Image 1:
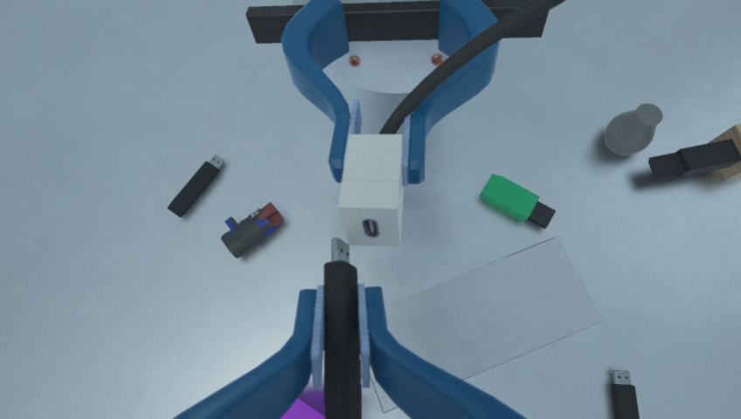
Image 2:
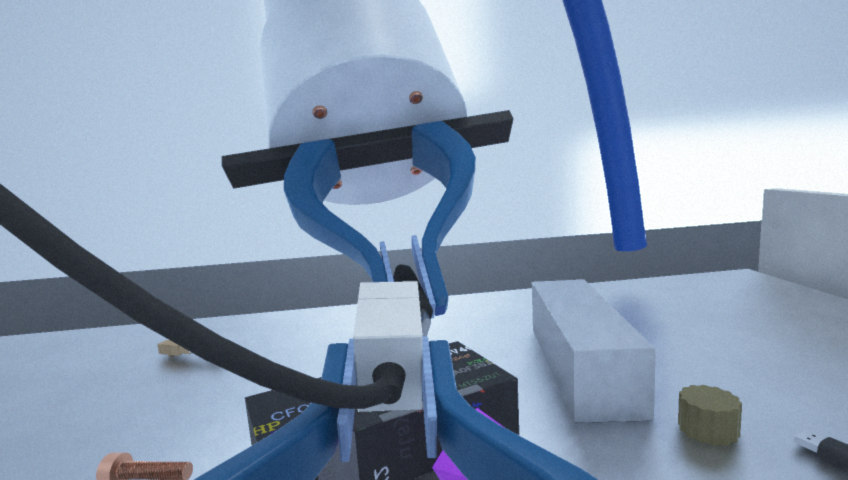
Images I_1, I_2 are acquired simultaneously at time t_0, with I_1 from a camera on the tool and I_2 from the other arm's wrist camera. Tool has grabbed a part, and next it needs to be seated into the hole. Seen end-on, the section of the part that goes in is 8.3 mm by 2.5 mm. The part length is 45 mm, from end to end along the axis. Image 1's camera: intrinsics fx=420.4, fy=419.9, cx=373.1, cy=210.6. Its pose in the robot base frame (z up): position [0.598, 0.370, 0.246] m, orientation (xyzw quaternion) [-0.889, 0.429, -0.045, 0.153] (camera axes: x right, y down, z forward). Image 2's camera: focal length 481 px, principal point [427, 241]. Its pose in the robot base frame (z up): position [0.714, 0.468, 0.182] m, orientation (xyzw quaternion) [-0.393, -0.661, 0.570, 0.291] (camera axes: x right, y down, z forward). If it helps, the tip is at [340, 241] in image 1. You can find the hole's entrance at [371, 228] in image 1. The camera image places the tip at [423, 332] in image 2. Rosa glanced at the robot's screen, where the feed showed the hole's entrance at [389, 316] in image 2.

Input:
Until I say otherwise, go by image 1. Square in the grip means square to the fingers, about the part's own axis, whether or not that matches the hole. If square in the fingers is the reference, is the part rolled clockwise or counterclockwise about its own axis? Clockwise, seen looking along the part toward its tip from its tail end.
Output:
Counterclockwise
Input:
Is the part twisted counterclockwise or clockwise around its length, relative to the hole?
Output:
Counterclockwise
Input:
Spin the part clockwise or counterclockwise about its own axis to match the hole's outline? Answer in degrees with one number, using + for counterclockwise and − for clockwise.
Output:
-17
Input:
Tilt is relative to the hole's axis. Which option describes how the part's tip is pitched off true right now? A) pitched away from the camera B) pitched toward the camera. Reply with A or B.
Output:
B
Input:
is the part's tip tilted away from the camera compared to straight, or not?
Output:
no
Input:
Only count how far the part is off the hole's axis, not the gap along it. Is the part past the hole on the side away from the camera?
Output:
Yes
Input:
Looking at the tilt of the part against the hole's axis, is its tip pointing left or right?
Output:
Left
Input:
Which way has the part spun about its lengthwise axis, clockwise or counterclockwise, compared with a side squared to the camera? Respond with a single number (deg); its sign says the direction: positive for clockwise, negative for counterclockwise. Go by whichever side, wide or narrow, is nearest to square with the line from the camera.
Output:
-26
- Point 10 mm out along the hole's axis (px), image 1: [367, 263]
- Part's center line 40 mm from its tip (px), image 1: [343, 399]
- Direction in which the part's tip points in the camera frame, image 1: [-0.05, -0.91, 0.40]
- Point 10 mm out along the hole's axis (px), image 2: [390, 296]
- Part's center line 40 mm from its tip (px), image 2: [403, 282]
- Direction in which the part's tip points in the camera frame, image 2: [0.19, 0.26, -0.95]
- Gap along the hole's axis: 1.0 mm
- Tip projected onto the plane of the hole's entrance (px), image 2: [424, 334]
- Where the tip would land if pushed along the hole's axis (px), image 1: [340, 238]
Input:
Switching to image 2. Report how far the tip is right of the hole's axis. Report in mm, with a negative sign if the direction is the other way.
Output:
+8.9
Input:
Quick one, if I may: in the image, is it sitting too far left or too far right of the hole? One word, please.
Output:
right
